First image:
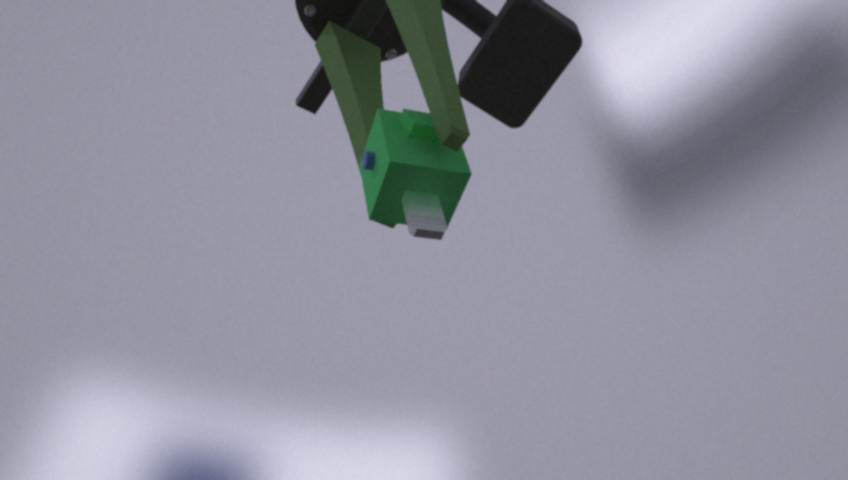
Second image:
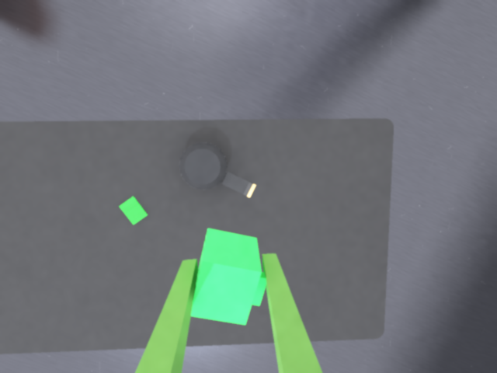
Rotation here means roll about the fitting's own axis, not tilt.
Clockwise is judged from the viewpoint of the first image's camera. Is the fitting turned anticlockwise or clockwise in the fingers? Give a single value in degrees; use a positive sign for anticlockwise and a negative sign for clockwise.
17
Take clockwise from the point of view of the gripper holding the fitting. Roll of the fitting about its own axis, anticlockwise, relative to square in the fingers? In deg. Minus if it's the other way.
-17
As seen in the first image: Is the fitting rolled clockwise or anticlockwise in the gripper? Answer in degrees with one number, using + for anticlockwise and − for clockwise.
17
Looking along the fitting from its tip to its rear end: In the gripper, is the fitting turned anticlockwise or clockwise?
Anticlockwise
